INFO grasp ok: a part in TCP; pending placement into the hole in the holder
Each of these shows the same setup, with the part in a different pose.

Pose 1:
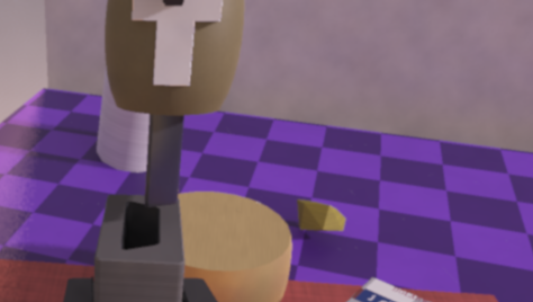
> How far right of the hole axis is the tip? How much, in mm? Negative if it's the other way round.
4
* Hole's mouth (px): [141, 223]
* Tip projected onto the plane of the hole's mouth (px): [159, 209]

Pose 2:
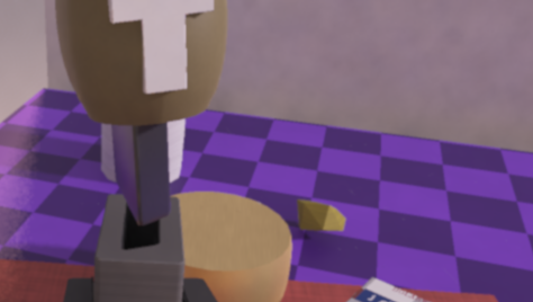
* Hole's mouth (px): [141, 223]
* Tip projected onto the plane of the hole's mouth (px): [141, 235]

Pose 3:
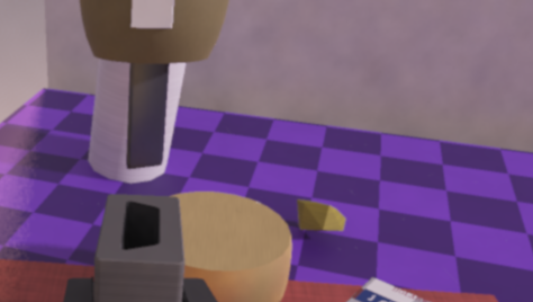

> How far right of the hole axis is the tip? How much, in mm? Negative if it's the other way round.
0
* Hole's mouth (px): [141, 223]
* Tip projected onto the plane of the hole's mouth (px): [141, 223]

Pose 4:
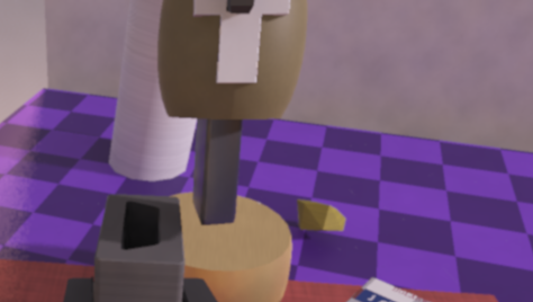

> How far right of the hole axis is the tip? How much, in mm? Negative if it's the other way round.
18
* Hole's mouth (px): [141, 223]
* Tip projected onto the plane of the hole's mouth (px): [211, 228]

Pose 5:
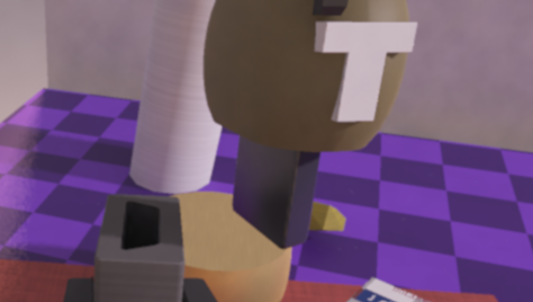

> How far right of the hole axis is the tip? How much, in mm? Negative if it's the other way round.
32
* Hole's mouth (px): [141, 223]
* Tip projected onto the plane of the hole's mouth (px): [268, 231]
